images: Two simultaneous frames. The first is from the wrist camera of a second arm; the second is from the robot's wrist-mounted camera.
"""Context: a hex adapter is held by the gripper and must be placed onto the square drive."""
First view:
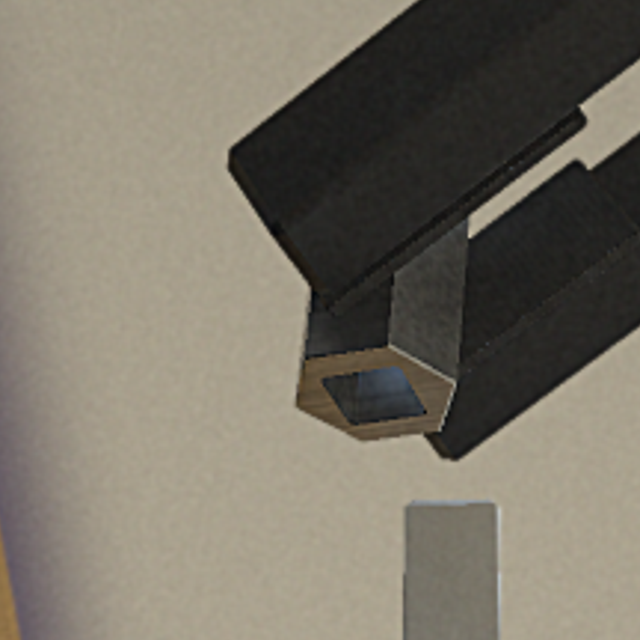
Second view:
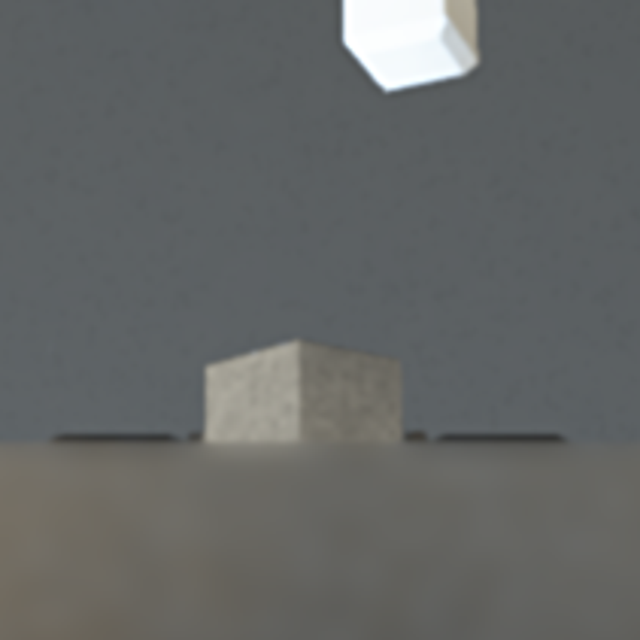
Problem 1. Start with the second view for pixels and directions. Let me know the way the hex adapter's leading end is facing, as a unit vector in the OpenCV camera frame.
[0.01, -0.94, 0.34]
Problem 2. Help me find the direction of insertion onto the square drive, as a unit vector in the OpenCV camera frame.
[0.00, -0.96, 0.27]
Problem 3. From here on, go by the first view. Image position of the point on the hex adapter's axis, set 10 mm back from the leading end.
(381, 324)
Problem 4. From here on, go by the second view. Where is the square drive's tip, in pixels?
(412, 63)
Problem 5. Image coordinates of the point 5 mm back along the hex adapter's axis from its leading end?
(307, 432)
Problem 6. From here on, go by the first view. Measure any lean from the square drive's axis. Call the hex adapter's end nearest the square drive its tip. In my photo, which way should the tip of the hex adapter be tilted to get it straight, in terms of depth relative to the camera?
Toward the camera
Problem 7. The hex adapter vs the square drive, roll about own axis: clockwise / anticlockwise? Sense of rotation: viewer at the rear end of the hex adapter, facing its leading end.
clockwise
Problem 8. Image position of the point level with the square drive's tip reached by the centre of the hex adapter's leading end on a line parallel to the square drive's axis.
(371, 589)
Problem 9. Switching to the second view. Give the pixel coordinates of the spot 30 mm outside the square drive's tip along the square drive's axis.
(420, 381)
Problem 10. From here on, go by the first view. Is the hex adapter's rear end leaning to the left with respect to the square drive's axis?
no
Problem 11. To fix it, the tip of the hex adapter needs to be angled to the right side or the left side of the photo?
It needs to be angled to the right side.
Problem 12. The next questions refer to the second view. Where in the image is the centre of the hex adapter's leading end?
(307, 382)
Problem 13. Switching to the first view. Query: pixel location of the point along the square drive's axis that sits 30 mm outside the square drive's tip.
(449, 282)
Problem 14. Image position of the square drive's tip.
(451, 518)
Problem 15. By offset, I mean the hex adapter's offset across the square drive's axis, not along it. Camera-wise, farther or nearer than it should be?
Farther
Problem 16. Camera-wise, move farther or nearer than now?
Nearer
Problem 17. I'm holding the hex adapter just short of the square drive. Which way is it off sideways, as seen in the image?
Left.
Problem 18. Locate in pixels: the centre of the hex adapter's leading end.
(374, 396)
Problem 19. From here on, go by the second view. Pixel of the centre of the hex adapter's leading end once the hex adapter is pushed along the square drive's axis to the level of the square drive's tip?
(305, 133)
